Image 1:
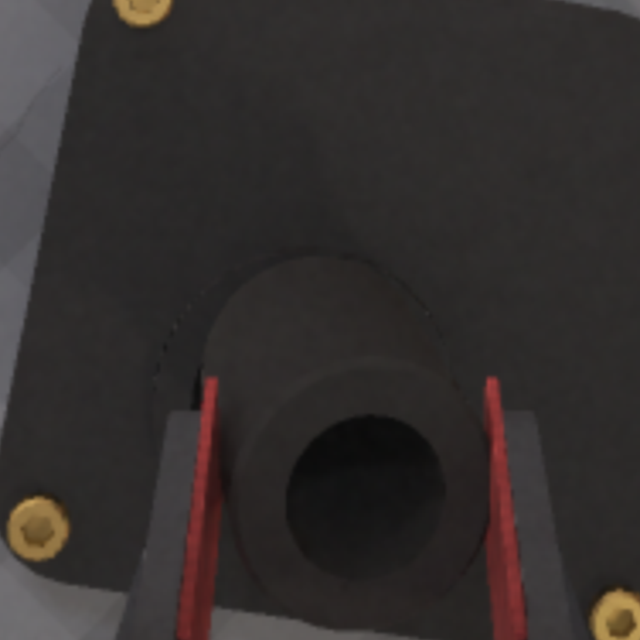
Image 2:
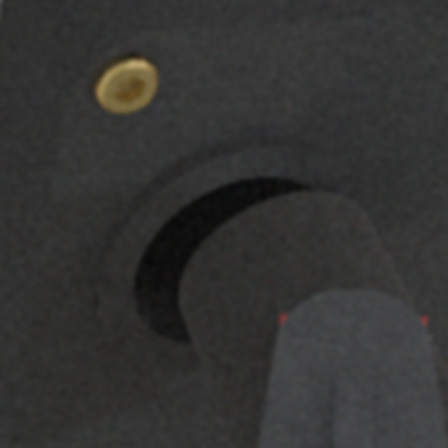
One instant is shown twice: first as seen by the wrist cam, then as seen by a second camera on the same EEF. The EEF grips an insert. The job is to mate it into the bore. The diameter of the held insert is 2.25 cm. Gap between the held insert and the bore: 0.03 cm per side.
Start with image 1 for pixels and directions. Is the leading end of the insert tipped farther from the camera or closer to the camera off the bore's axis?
Closer
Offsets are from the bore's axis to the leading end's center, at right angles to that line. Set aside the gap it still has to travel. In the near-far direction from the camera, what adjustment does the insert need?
Move it farther from the camera.
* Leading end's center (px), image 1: (313, 369)
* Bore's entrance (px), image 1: (305, 406)
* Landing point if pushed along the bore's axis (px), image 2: (272, 256)
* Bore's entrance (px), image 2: (235, 262)
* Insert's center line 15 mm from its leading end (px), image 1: (339, 431)
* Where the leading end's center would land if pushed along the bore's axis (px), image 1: (312, 363)
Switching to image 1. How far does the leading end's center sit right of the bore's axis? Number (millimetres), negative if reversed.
1.4
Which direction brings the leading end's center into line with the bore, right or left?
Left
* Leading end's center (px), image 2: (277, 267)
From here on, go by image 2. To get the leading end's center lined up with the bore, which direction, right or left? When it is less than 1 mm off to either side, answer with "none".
Left
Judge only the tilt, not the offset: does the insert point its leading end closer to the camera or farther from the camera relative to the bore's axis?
Closer
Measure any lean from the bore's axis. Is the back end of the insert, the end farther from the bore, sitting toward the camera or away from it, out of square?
Away from it
